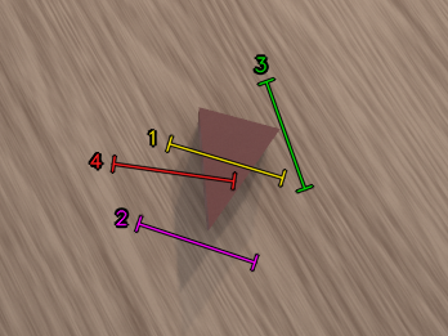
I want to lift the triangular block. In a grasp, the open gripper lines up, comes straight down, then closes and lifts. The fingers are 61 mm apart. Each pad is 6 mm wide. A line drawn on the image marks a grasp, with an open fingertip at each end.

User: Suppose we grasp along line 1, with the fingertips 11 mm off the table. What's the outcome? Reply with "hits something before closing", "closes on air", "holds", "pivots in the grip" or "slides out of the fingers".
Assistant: holds
